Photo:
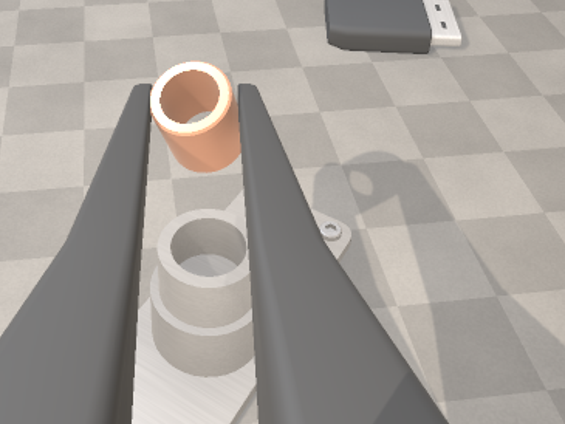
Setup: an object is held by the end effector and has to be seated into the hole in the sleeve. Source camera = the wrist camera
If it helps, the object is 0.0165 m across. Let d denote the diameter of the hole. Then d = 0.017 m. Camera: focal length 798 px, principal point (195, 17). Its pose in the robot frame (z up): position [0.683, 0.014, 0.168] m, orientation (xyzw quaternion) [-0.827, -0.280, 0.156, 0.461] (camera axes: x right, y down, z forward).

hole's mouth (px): (208, 246)
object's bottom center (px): (207, 136)
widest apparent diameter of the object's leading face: 78 px
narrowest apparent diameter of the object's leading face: 69 px
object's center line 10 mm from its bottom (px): (197, 114)
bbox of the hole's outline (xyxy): [170, 218, 246, 276]
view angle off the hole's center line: 42.2 degrees
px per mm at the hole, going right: 4.5
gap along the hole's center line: 26.7 mm
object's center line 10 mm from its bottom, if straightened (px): (208, 98)
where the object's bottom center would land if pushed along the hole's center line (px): (206, 226)
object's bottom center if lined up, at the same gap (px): (209, 155)
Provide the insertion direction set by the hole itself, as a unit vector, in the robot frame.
[0.00, 0.00, -1.00]
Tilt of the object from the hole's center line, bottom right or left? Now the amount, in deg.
11.9 degrees right
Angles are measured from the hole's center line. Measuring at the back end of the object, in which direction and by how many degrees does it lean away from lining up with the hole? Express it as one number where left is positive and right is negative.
+11.9°
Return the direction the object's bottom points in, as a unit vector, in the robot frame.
[-0.06, 0.43, -0.90]
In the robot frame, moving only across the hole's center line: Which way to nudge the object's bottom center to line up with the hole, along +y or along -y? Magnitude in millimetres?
4.5 mm -y
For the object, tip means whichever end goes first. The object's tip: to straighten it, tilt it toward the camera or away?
Toward, by 23.4°.
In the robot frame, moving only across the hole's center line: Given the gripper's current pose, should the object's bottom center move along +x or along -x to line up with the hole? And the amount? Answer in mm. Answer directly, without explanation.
3.9 mm +x
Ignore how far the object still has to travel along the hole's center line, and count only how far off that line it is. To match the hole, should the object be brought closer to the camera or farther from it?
Closer
